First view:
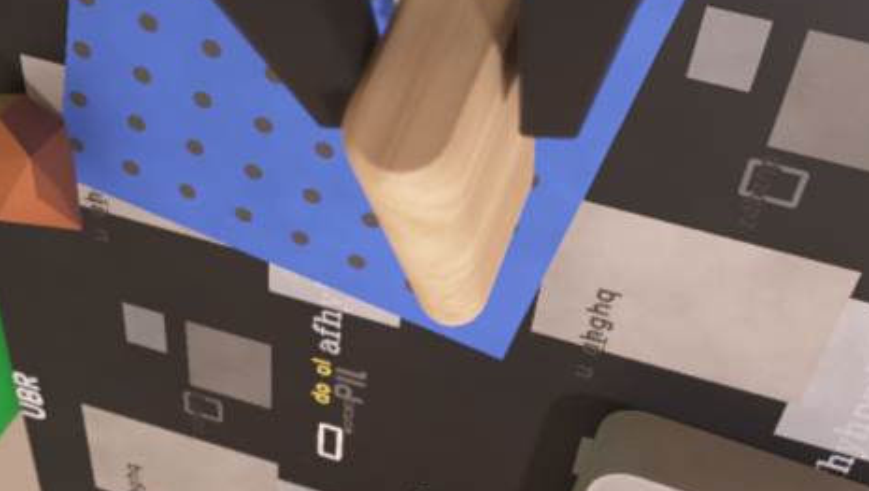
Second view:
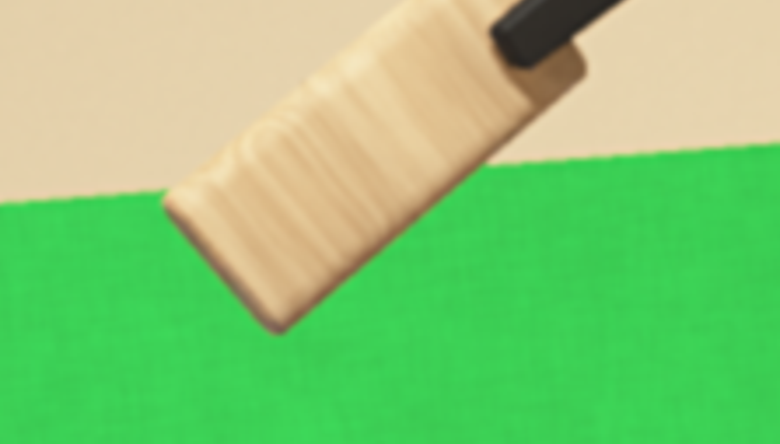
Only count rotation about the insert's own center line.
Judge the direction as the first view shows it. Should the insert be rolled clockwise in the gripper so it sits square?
No
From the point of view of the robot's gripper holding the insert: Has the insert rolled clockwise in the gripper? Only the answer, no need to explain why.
Yes
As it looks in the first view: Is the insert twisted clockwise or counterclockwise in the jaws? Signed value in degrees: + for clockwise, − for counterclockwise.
+18.0
